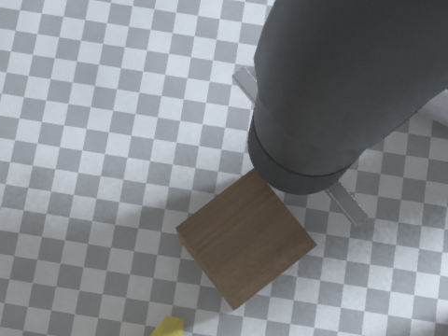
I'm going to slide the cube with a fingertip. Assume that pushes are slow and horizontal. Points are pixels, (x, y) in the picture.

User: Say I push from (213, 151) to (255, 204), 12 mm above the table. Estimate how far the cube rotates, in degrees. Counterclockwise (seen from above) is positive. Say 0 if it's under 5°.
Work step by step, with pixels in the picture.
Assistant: In the picture, it goes mostly down.
The center of mass is at (243, 242). Projected to the push's height, it's at (241, 246).
The push's line passes right of the center of mass.
Pushing down, right of the center of mass, turns it clockwise.
Answer: -21
